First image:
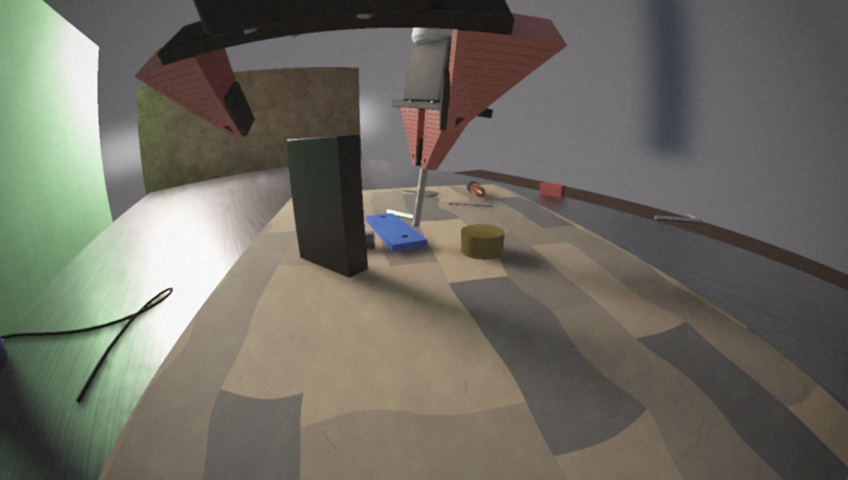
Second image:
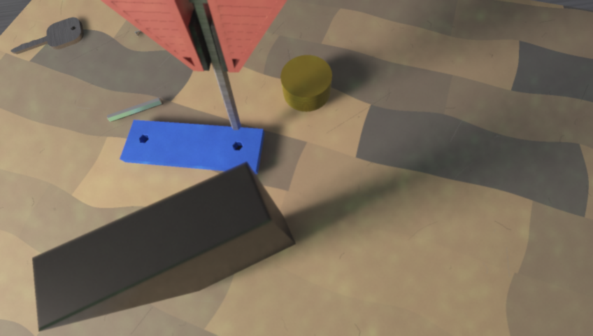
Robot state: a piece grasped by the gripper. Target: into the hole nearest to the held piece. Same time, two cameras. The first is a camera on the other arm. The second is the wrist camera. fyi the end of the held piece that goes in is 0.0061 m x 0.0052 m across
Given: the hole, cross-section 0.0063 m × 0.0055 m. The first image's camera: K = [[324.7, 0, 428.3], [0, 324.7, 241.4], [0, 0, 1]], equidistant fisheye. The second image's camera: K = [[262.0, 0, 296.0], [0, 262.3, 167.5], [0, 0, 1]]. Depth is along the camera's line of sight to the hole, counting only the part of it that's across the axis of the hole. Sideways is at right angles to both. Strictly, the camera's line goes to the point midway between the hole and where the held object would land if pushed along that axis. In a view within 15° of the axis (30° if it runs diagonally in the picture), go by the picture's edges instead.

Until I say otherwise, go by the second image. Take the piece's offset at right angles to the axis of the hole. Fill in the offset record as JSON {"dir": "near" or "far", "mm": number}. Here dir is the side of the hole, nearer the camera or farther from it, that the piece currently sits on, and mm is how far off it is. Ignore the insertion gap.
{"dir": "far", "mm": 7.8}

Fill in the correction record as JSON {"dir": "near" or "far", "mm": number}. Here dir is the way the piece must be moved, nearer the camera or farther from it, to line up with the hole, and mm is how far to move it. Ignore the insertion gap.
{"dir": "near", "mm": 7.8}

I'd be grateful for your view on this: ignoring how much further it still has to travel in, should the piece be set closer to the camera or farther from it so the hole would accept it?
closer

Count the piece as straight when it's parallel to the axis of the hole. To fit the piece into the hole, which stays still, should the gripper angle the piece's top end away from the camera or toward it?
Angle the top end 3 degrees toward the camera.

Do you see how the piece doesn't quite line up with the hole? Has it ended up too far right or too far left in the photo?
It's ended up too far right.

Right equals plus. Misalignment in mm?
5.4 mm

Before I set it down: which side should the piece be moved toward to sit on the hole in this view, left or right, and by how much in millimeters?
Left, 5.4 millimeters

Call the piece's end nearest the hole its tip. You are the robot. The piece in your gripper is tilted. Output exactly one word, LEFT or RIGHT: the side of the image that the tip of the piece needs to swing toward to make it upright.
RIGHT

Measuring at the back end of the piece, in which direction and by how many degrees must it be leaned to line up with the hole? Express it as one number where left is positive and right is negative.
+9°
